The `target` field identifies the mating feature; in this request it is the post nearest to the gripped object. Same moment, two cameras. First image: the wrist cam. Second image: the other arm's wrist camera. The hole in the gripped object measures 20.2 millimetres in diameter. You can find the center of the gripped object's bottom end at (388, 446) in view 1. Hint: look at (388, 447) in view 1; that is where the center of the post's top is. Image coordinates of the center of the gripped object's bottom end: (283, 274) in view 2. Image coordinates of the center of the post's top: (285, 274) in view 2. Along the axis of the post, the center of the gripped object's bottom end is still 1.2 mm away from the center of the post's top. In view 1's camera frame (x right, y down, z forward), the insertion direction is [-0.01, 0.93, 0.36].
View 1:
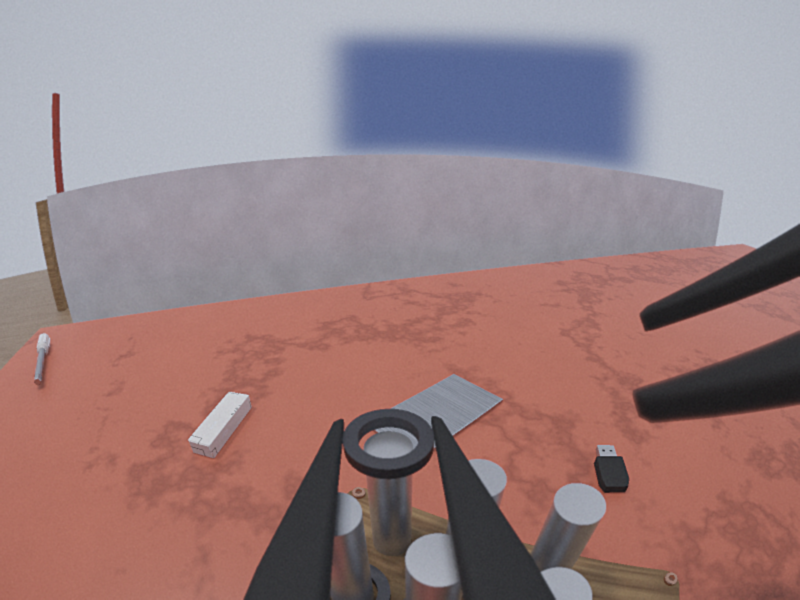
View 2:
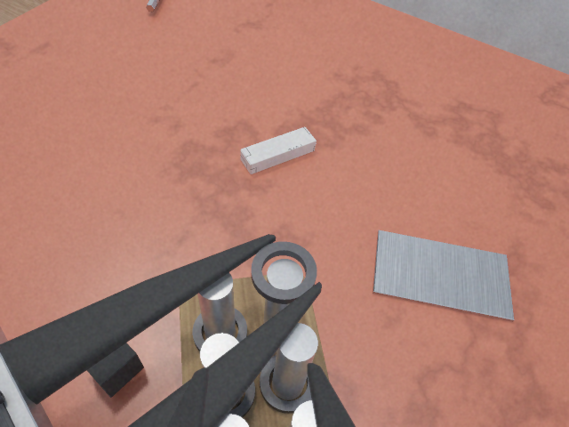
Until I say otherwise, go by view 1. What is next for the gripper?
It's lined up and straight, so push it straight on.

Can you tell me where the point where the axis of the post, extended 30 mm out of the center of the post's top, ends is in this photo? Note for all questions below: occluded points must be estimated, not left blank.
(386, 373)

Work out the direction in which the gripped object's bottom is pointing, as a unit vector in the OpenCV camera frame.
[0.00, 0.93, 0.37]

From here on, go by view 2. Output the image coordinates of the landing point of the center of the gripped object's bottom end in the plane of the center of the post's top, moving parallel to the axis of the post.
(283, 275)

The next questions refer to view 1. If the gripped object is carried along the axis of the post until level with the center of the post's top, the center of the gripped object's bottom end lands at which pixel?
(388, 449)
